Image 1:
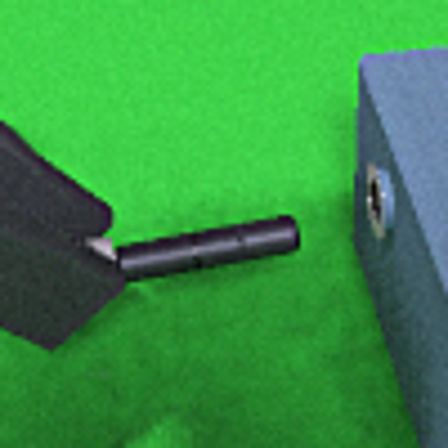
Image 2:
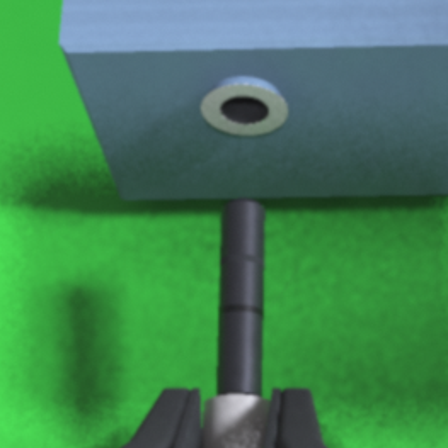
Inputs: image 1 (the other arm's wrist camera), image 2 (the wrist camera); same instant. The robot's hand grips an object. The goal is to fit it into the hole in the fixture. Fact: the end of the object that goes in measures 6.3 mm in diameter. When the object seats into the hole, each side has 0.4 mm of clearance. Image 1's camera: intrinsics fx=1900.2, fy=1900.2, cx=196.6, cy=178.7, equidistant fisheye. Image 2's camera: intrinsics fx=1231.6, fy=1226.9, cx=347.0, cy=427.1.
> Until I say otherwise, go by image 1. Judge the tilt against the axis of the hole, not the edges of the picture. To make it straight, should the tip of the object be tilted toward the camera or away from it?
The tip should be tilted 4° away from the camera.
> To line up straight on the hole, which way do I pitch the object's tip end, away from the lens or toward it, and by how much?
Away from the lens, 4°
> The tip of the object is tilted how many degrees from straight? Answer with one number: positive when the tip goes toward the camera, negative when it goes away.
+4°
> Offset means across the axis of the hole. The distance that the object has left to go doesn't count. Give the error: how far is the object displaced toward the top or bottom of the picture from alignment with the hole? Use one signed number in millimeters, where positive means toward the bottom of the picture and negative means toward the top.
+4 mm
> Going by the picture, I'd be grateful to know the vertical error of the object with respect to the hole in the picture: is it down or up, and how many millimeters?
Down, 4 mm
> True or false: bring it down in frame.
False
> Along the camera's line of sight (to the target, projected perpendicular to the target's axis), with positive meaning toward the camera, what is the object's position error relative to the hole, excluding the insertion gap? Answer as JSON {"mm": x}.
{"mm": -3}
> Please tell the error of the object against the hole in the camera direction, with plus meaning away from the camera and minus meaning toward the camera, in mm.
+3 mm
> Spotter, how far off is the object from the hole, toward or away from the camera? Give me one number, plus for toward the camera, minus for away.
-3 mm
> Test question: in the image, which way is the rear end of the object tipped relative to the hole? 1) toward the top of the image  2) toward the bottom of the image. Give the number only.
2
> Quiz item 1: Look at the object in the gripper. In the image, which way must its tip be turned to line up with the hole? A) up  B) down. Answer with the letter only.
B
